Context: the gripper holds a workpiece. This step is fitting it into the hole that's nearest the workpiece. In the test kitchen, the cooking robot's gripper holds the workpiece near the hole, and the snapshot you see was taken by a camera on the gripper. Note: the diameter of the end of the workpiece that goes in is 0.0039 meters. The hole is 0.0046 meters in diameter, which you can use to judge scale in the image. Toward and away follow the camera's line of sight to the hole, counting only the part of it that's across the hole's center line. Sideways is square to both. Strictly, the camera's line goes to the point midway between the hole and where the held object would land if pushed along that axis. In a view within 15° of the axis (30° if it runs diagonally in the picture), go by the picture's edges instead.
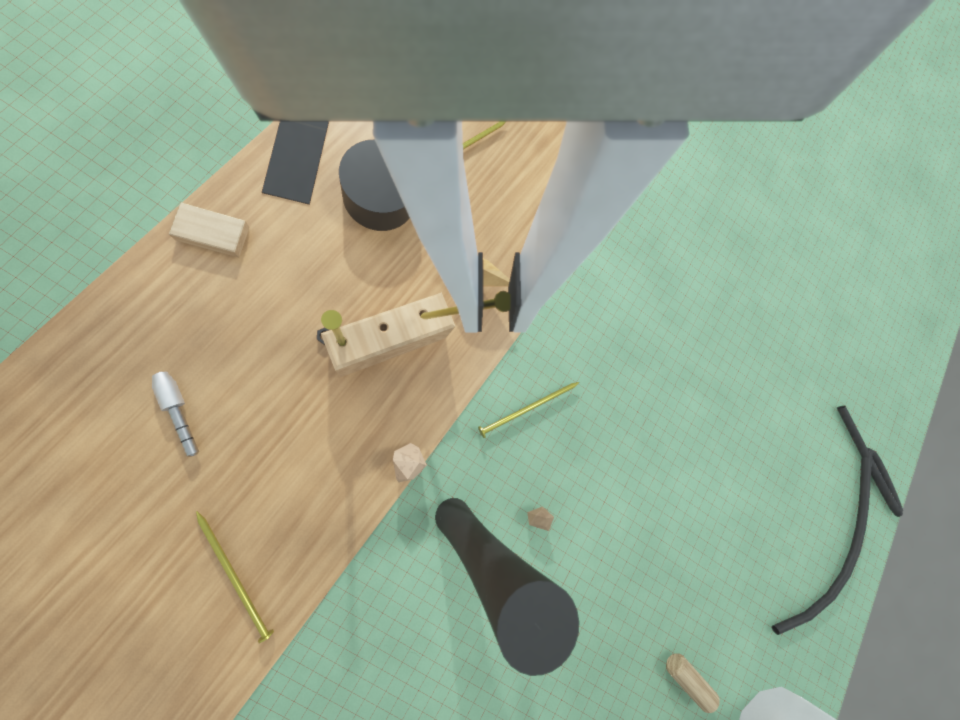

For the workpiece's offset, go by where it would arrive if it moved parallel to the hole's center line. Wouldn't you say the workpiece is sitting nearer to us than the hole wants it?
Yes

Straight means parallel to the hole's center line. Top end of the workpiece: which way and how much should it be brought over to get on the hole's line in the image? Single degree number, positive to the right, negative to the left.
-21°

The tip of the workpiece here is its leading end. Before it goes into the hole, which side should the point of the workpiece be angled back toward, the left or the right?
It should be angled back toward the right.

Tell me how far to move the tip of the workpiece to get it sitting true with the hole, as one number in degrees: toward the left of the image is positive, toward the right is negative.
-21°
